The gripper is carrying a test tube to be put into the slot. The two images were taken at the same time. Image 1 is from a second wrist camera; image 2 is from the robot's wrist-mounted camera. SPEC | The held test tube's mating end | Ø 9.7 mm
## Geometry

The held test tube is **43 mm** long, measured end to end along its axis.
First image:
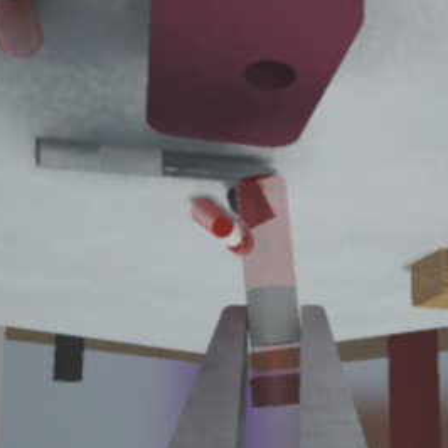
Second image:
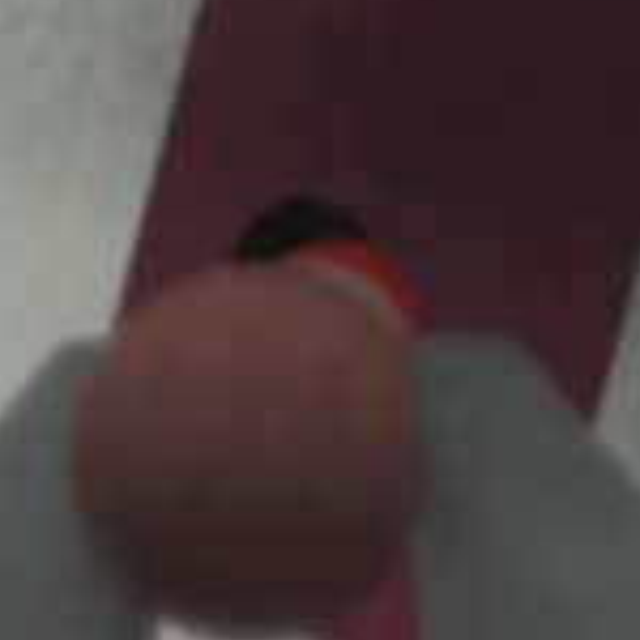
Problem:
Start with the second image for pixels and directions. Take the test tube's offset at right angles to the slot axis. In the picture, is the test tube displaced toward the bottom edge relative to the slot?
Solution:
No

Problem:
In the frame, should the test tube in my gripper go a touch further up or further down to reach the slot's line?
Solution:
down

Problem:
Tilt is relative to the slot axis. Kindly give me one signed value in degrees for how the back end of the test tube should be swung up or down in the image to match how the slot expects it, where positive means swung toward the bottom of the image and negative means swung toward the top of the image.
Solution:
+7.0°

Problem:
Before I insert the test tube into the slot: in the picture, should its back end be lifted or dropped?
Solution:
Dropped

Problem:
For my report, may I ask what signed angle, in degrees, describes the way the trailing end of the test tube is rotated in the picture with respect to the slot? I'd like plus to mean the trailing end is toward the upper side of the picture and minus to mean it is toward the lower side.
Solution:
+7.0°

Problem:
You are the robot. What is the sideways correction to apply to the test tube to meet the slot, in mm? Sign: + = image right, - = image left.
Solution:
-2 mm

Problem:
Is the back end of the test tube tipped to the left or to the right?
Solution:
left
